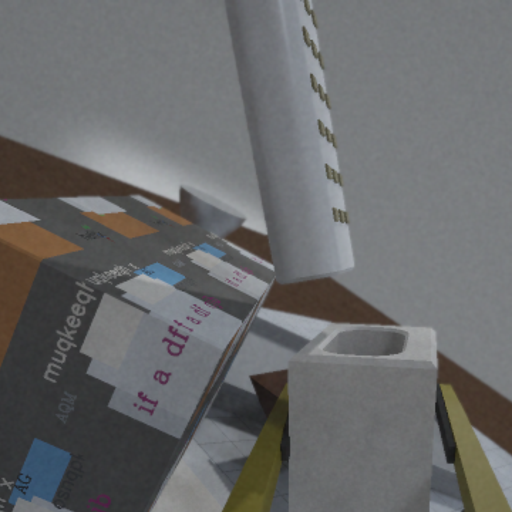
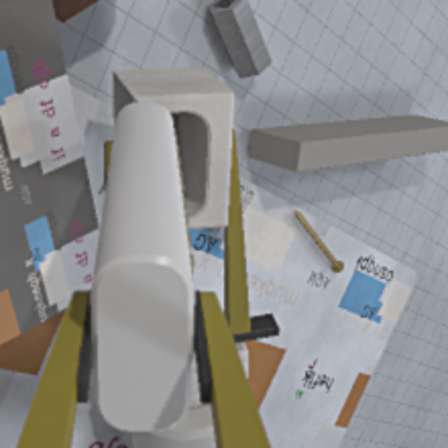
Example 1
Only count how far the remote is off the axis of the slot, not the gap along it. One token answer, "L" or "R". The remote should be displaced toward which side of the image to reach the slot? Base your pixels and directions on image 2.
R

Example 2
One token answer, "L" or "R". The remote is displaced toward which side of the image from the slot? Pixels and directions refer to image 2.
L

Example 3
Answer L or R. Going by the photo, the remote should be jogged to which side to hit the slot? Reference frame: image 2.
R

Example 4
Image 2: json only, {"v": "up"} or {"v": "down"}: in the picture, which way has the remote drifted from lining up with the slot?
{"v": "up"}

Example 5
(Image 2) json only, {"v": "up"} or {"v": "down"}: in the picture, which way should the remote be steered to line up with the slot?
{"v": "down"}

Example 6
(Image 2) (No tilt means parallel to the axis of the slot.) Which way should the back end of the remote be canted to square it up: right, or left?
It should be canted right.

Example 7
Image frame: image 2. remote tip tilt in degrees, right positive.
11

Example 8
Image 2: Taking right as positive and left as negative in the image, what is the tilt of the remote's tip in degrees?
11°
